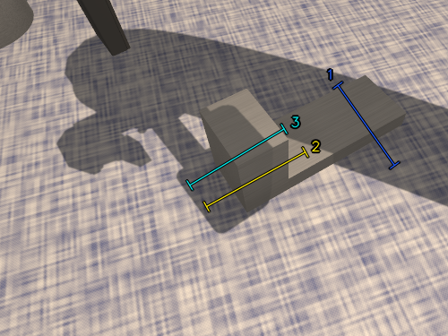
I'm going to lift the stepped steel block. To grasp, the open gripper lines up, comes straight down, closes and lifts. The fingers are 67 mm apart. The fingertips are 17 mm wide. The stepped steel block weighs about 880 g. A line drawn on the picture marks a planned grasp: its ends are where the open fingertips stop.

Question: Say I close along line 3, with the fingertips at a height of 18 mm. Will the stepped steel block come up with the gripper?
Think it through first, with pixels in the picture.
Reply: Open fingertips: [189, 185] and [284, 128]
Way in: clear.
The fingers overlap it by 33 mm from their tips.
Width at the pads: 30 mm
Once gripped, the pads press on it head-on.
Weight: about 880 g
Center of mass: [286, 141], 28 mm horizontally from the middle of where it's gripped
The pads can hold that.
Answer: Yes.
